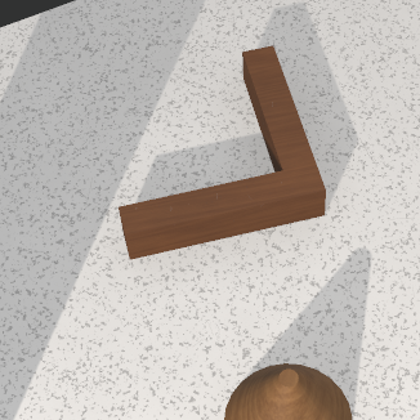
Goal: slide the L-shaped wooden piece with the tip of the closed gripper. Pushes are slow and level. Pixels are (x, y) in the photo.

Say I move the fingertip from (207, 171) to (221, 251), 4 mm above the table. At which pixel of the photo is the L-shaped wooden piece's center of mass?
(248, 168)

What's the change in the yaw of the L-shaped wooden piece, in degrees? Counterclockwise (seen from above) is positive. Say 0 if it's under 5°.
20
